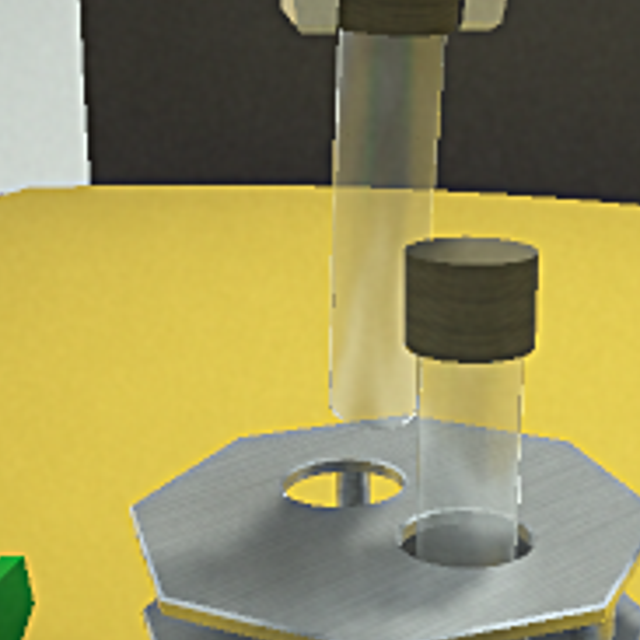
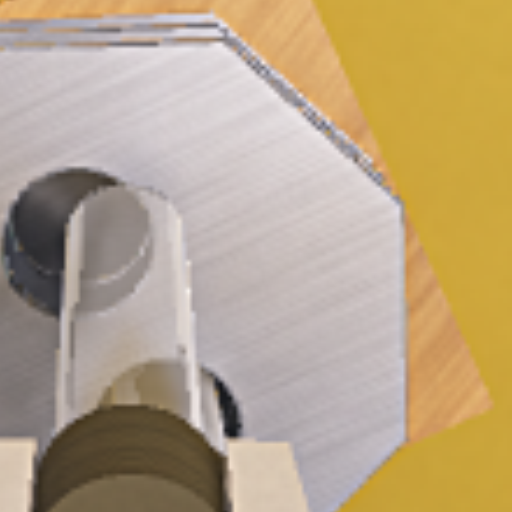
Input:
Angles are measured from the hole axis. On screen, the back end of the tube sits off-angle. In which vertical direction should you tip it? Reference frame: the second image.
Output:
Up
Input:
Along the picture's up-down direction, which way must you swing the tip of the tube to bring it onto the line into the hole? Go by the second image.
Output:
Downward
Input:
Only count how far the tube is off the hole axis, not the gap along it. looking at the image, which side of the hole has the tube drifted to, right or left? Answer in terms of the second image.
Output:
right
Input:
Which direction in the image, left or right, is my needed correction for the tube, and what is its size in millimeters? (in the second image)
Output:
Left, 5 mm
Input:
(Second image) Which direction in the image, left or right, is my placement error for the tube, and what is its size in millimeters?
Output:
Right, 5 mm
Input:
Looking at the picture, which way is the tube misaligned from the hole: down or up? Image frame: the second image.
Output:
Up
